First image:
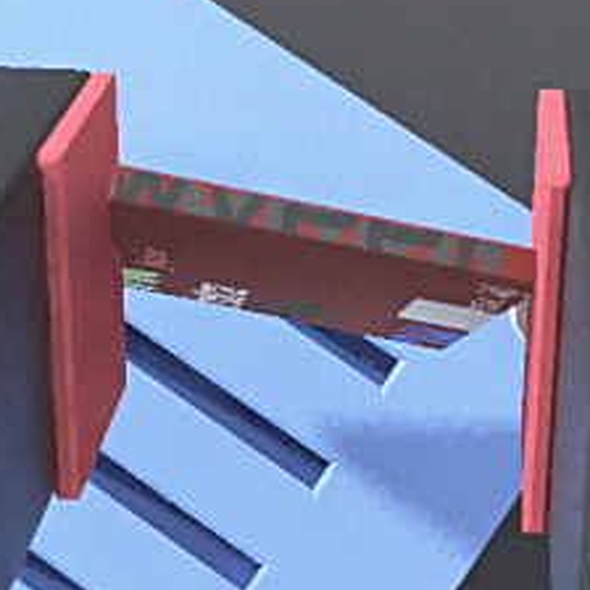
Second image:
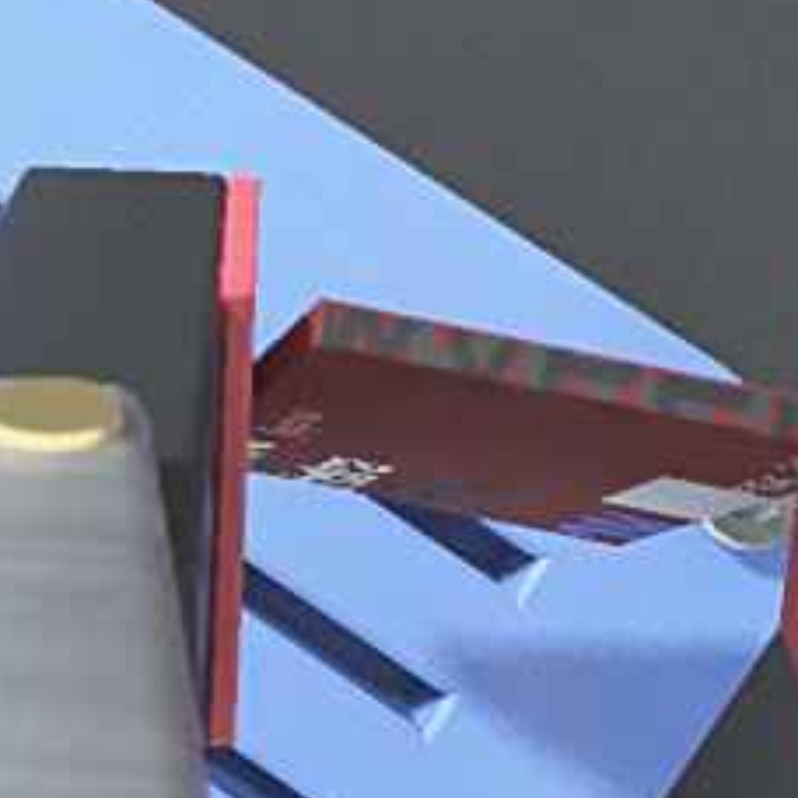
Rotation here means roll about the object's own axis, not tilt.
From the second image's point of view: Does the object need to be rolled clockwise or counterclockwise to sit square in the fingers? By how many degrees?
counterclockwise, 6.9°

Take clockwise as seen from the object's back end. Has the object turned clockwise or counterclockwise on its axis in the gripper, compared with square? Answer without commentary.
clockwise
